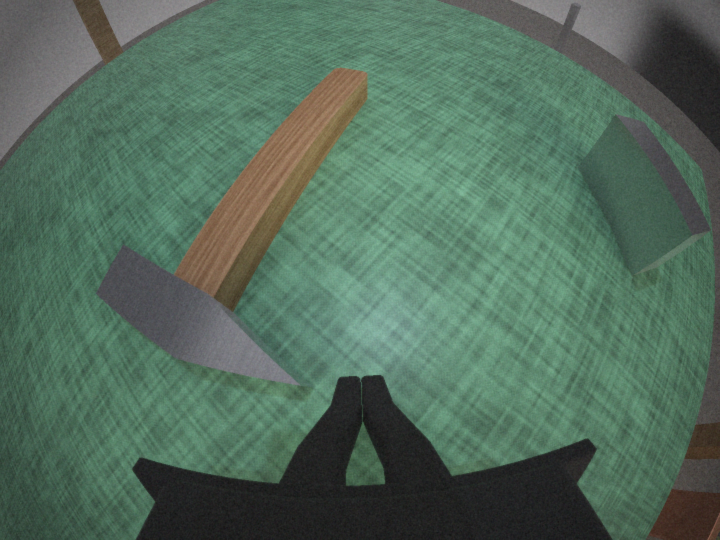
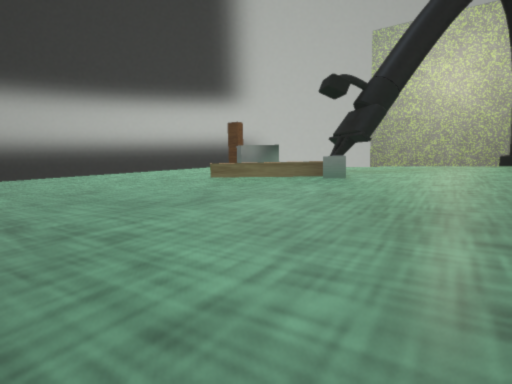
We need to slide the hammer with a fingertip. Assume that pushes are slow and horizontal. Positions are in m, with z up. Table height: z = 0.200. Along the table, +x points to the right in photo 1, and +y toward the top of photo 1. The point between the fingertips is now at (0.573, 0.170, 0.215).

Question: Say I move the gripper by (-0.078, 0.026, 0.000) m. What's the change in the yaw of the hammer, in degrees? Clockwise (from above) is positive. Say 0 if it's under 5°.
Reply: 18

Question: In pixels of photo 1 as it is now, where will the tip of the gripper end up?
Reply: (191, 319)

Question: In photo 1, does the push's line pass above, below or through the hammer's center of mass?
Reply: Below it

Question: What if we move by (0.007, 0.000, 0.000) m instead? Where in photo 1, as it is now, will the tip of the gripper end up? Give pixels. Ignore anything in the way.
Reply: (380, 388)

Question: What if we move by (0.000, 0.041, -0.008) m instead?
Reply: (361, 297)

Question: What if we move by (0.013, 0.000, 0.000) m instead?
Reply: (393, 387)

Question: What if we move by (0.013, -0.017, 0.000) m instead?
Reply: (393, 428)

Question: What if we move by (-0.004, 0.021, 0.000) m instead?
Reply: (352, 337)
